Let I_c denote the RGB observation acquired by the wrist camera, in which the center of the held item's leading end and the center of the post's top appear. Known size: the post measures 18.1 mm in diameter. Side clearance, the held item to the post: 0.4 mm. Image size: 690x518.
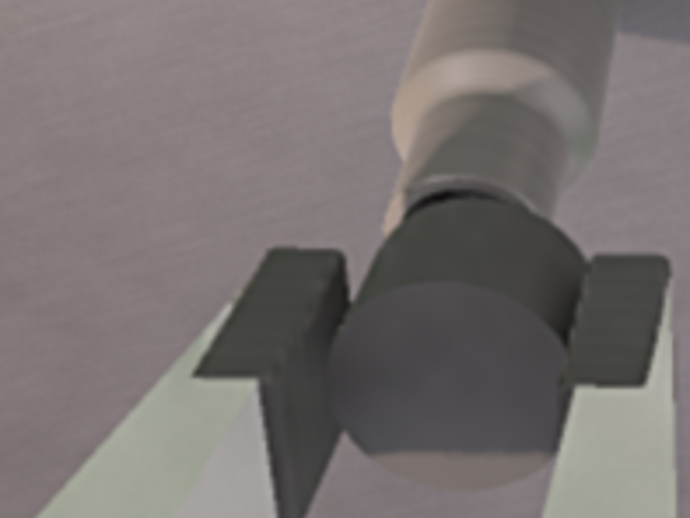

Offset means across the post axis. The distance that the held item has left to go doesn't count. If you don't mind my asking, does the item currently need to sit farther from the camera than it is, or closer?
farther
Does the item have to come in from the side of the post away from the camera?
No
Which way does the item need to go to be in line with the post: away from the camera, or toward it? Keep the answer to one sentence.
It needs to go away from the camera.
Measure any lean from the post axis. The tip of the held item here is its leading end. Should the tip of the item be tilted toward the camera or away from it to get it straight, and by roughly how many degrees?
Toward the camera, 10°
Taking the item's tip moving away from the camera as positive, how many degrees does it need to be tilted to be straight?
-10°
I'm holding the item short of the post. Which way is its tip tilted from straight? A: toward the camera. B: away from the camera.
B
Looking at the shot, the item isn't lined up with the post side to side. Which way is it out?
Right
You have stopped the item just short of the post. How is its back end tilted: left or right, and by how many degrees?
Left, 4°
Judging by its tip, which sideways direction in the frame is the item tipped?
Right
